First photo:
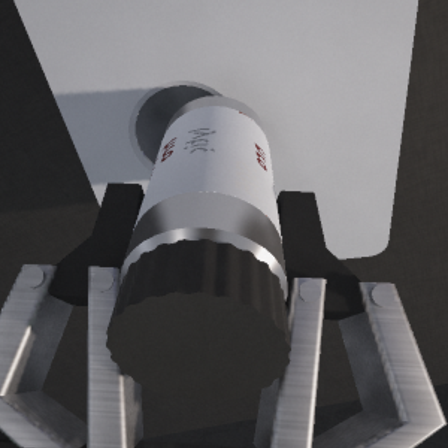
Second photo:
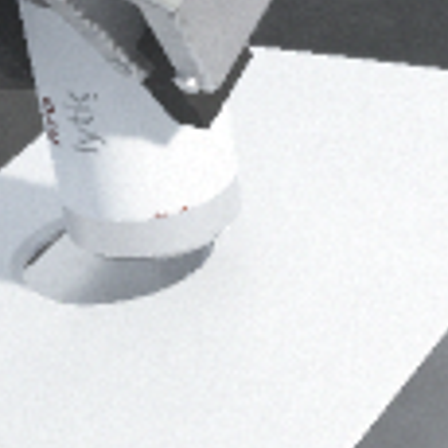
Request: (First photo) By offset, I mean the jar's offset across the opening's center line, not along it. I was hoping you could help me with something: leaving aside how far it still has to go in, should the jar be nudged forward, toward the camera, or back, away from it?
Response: back
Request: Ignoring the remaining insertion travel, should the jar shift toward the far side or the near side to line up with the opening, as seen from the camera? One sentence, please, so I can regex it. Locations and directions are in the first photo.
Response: It should shift toward the far side.
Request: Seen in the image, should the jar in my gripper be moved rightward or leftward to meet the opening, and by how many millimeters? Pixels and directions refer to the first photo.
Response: Leftward, 10.8 mm
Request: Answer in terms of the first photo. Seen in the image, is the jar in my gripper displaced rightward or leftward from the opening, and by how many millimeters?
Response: Rightward, 10.8 mm
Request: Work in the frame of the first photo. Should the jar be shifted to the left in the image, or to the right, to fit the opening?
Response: It should be shifted to the left.
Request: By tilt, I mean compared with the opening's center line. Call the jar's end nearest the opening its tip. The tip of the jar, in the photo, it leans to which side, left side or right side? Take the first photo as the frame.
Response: right
